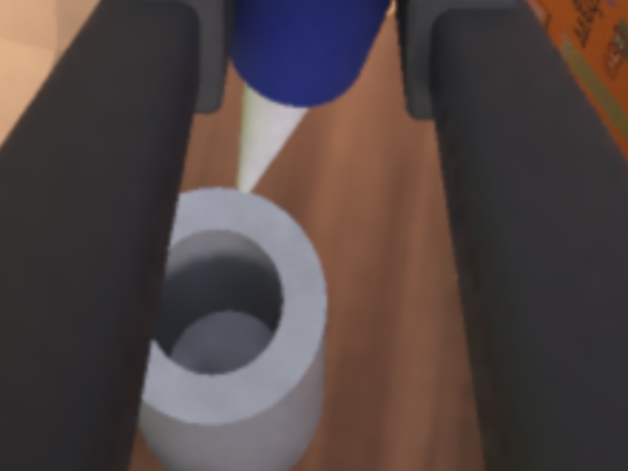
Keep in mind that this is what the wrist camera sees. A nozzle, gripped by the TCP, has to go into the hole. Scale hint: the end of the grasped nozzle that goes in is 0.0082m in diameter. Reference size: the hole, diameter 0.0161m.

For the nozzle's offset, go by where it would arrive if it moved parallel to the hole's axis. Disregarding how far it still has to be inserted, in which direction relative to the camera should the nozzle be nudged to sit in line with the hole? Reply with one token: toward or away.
toward
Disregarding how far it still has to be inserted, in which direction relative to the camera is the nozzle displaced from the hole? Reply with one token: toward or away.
away
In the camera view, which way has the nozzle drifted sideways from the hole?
To the right
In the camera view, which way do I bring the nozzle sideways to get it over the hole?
To the left
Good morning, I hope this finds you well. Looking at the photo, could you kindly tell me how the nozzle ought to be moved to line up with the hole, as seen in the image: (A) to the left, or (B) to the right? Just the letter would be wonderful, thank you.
A
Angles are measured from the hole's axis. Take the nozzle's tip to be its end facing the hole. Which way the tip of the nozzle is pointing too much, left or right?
It points too much to the left.
